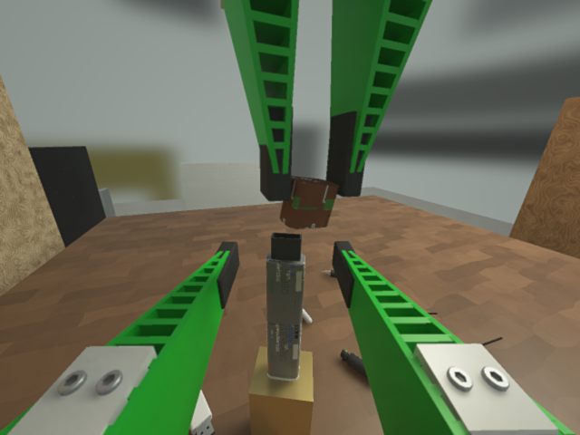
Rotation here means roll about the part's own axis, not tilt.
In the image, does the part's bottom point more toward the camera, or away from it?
Away

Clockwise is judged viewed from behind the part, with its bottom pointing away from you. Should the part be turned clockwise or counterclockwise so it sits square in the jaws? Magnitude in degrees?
13° clockwise

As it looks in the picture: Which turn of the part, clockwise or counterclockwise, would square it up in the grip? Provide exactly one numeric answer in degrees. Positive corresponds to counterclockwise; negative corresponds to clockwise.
-13
